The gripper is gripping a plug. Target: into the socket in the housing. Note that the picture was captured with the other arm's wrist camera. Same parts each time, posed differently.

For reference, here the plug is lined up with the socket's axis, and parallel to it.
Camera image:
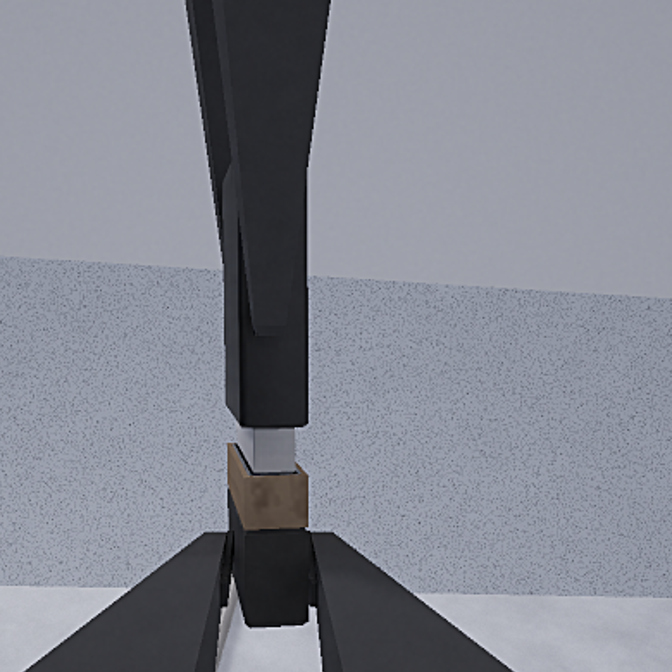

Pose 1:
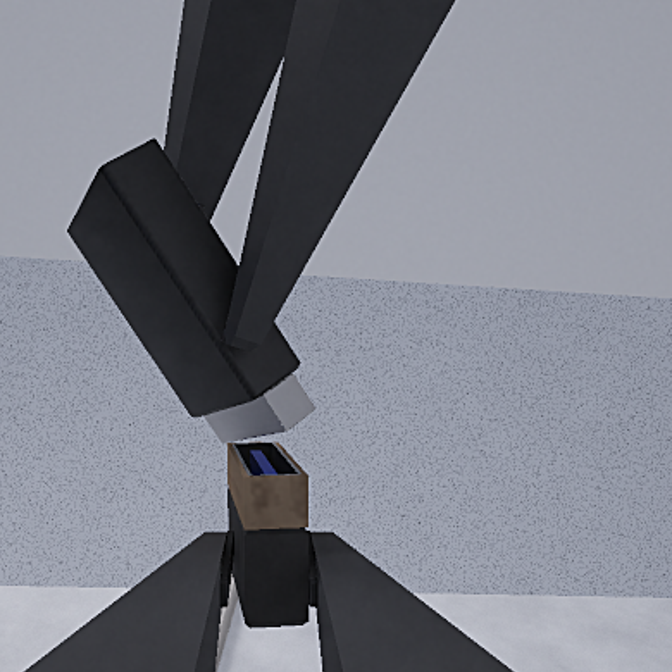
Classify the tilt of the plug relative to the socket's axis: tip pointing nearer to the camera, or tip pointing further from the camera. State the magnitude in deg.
3 degrees further
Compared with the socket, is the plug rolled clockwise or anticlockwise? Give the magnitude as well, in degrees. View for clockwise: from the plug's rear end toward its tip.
20 degrees anticlockwise
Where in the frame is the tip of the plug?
(265, 428)
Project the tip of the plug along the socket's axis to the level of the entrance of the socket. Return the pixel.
(265, 454)
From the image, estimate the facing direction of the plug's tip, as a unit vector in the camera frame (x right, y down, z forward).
[0.54, 0.83, 0.12]

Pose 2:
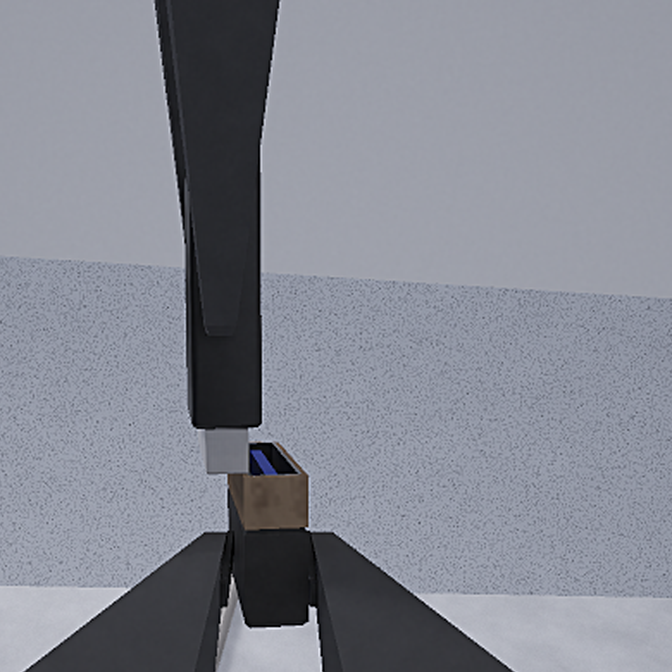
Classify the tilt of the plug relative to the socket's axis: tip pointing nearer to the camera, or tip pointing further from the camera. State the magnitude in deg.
0 degrees
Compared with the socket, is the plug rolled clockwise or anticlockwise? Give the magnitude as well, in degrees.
0 degrees
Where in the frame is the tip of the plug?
(221, 457)
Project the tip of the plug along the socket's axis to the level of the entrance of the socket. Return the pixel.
(221, 458)
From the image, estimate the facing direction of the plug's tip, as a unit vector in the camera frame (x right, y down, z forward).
[0.00, 1.00, 0.09]

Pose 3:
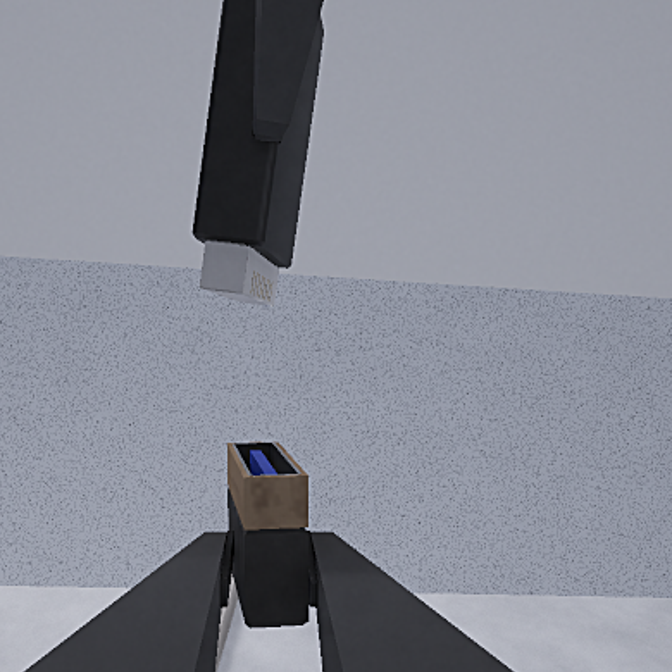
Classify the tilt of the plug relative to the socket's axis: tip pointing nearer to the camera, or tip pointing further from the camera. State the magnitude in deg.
1 degree nearer
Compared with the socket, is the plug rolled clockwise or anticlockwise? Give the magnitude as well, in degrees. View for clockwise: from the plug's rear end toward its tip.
16 degrees clockwise
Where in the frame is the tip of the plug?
(240, 298)
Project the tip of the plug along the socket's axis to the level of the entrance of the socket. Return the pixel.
(242, 464)
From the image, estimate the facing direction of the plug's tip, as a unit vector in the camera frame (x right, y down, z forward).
[-0.14, 0.99, 0.07]

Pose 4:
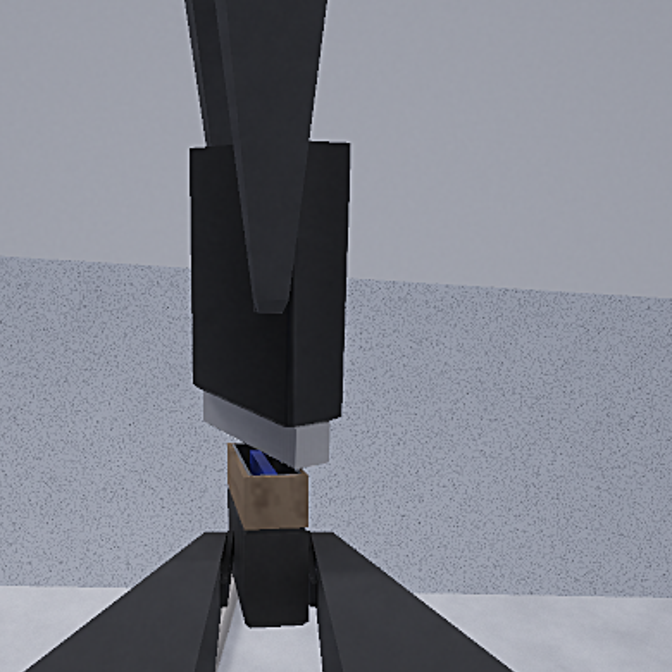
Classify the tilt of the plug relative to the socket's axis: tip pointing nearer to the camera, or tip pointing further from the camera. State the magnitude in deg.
9 degrees further
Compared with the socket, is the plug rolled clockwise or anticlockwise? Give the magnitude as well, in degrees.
26 degrees anticlockwise
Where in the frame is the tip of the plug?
(261, 441)
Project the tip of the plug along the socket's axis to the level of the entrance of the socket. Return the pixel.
(261, 457)
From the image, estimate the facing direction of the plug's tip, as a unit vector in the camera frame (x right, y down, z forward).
[-0.01, 0.97, 0.25]

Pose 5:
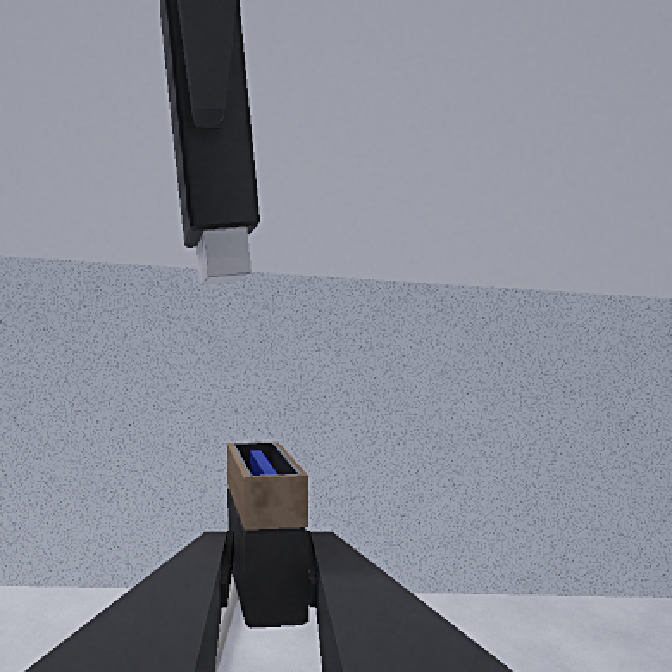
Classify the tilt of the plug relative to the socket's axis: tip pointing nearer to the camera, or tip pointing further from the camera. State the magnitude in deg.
1 degree further
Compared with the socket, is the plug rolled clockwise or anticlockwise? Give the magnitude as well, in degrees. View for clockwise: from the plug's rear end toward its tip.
0 degrees
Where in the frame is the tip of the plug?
(223, 280)
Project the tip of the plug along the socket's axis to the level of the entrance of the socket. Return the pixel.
(225, 458)
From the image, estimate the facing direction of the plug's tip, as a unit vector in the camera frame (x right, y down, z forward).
[0.10, 0.99, 0.10]

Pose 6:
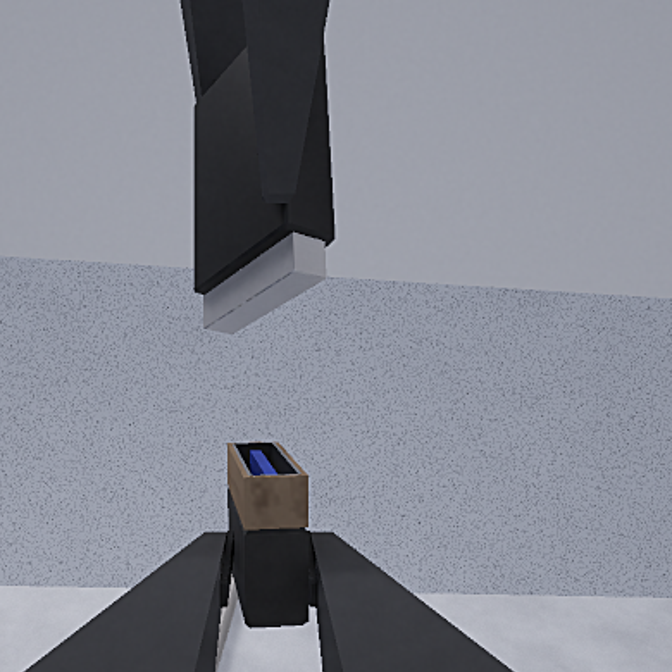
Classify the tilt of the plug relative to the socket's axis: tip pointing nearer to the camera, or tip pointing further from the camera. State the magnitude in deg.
22 degrees nearer
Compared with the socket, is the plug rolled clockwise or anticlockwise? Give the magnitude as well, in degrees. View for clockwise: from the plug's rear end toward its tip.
26 degrees anticlockwise
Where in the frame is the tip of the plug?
(260, 306)
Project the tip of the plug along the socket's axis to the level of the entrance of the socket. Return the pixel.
(261, 452)
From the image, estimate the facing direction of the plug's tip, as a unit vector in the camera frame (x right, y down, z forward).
[0.03, 0.96, -0.28]

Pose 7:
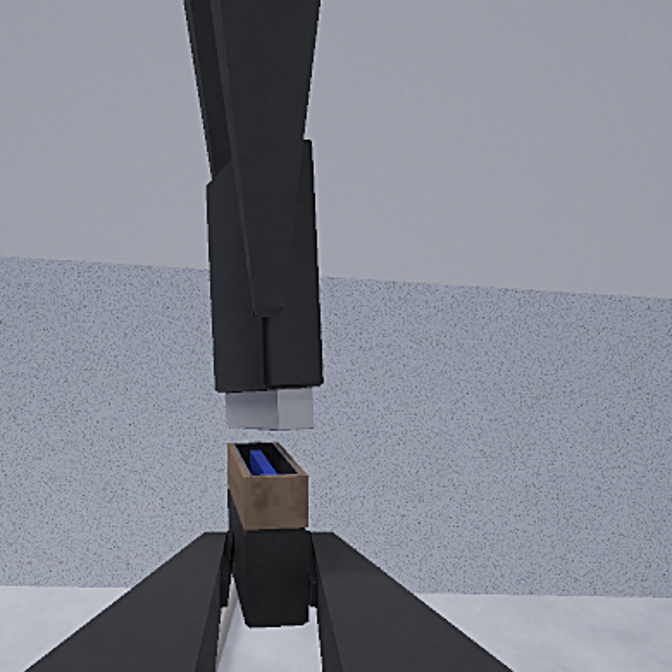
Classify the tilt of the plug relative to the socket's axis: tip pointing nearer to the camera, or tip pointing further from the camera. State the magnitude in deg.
6 degrees nearer
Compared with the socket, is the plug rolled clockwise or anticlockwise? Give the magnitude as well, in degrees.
13 degrees anticlockwise
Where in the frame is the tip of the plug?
(266, 428)
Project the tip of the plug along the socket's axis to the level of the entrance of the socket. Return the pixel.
(266, 447)
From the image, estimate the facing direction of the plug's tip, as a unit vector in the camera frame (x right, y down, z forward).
[0.05, 1.00, -0.01]
